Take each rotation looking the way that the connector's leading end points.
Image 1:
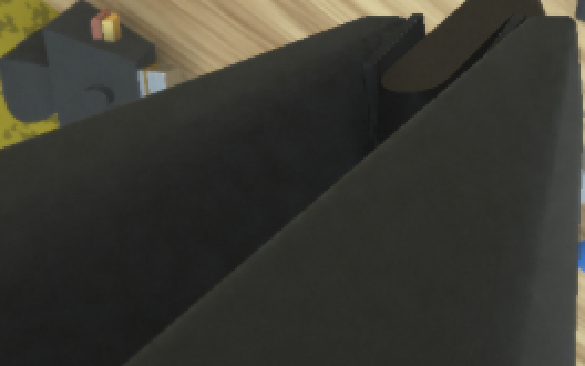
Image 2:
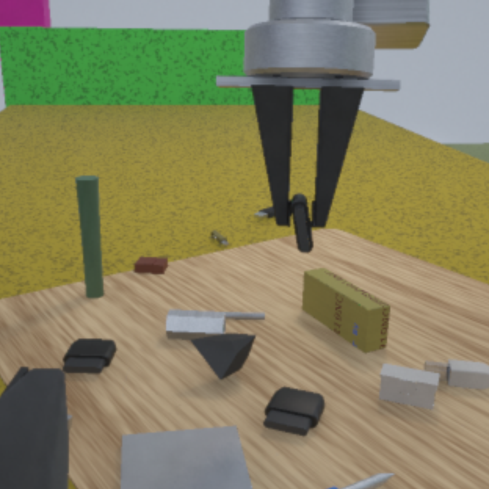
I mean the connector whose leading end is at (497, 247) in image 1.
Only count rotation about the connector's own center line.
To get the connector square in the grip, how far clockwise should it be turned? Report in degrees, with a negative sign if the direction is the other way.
-11.2

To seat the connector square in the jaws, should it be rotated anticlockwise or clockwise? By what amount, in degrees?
anticlockwise, 11.2 degrees
